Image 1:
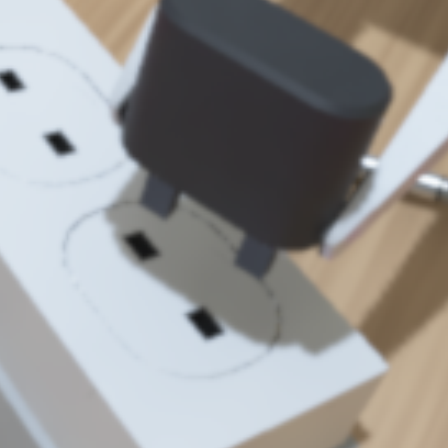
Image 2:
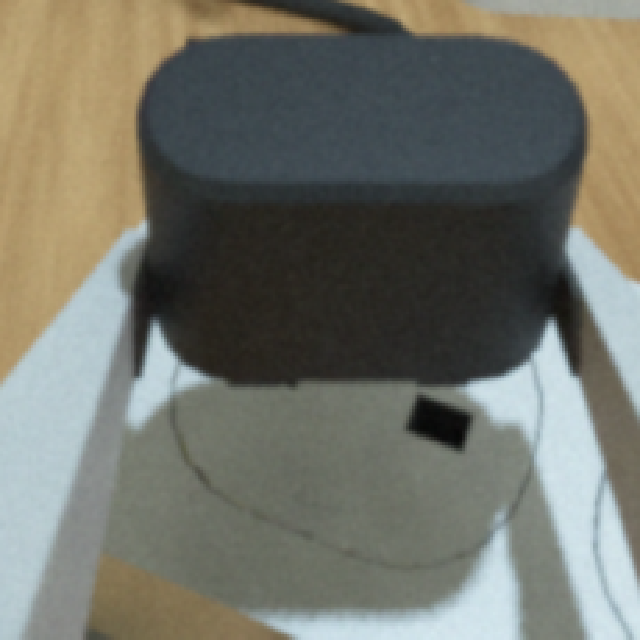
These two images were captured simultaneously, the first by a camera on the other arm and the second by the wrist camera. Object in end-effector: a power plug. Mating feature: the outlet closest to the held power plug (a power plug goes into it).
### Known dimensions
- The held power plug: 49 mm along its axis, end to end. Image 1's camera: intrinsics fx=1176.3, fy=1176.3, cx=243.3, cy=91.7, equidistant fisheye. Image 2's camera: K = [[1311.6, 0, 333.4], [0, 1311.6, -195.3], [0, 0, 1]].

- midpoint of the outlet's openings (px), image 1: [172, 283]
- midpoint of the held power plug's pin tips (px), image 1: [203, 238]
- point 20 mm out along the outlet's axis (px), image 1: [199, 212]
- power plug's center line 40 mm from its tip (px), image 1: [263, 77]
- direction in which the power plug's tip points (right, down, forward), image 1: [-0.28, 0.76, 0.58]
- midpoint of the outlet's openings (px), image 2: [356, 390]
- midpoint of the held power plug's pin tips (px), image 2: [348, 373]
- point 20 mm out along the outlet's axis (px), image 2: [360, 303]
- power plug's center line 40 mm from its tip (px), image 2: [360, 161]
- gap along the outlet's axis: 11.3 mm
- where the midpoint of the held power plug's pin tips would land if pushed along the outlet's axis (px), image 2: [346, 420]
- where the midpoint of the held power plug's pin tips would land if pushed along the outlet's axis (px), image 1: [187, 277]
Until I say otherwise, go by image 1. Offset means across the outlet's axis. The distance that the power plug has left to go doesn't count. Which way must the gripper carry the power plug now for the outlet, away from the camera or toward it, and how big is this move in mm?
Toward the camera, 3.2 mm.
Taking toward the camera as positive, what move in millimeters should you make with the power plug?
3.2 mm
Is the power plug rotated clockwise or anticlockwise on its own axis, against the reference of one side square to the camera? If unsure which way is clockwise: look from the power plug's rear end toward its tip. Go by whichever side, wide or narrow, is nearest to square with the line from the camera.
clockwise
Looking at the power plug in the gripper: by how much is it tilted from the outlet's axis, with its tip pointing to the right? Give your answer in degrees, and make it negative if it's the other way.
0.7
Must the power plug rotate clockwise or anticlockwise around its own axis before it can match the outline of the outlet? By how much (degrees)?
clockwise, 21.6°
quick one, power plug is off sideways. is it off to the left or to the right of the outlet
to the right
